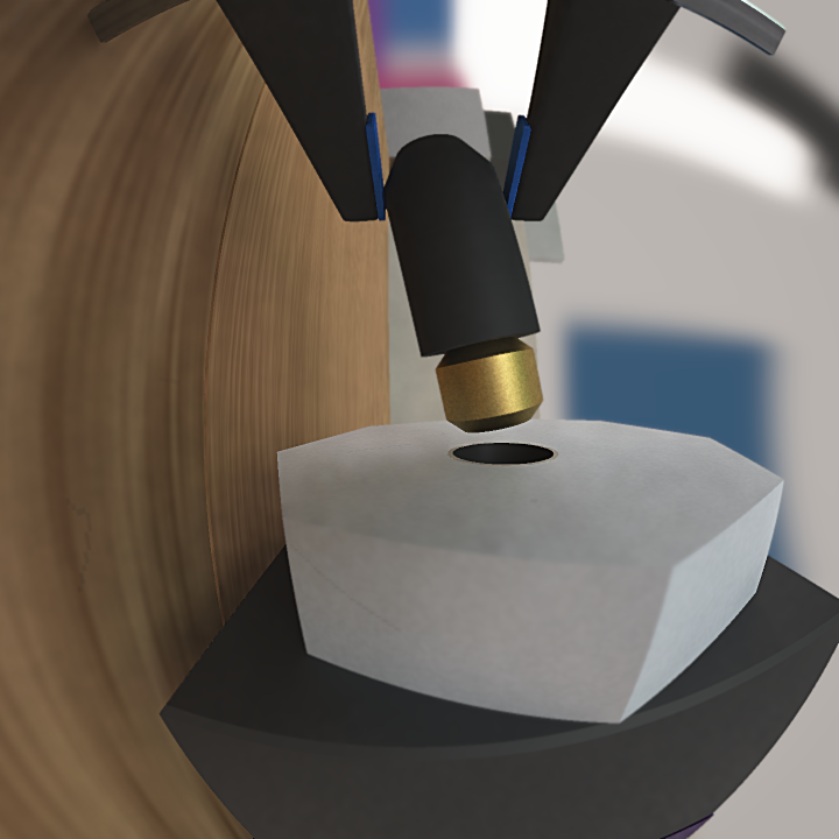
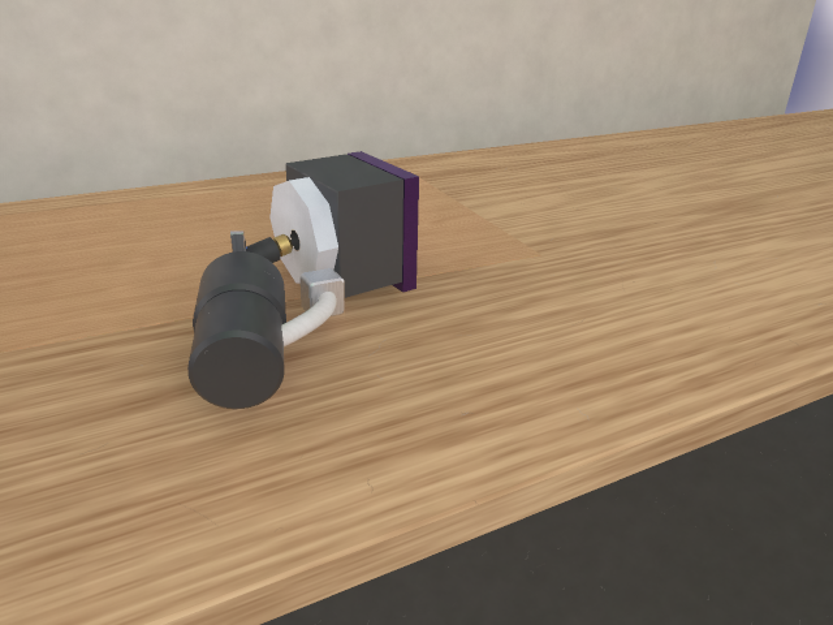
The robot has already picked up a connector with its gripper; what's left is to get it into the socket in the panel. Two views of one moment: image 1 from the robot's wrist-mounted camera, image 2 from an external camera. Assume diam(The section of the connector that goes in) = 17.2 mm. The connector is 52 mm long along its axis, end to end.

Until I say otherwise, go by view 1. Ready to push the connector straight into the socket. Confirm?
Not yet. Swing the connector's tail end 11° to the right, pivoting on its leading end. Shift the connector 1 mm to the right. Then guide it straight in.

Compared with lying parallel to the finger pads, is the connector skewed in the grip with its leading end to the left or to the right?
right
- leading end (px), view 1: (497, 423)
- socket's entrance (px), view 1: (503, 452)
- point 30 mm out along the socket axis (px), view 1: (500, 279)
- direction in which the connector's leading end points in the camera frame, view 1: [0.22, 0.97, 0.11]
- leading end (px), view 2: (289, 242)
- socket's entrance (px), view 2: (295, 240)
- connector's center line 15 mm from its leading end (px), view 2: (273, 249)
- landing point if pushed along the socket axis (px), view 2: (294, 241)
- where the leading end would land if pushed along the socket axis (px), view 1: (497, 452)
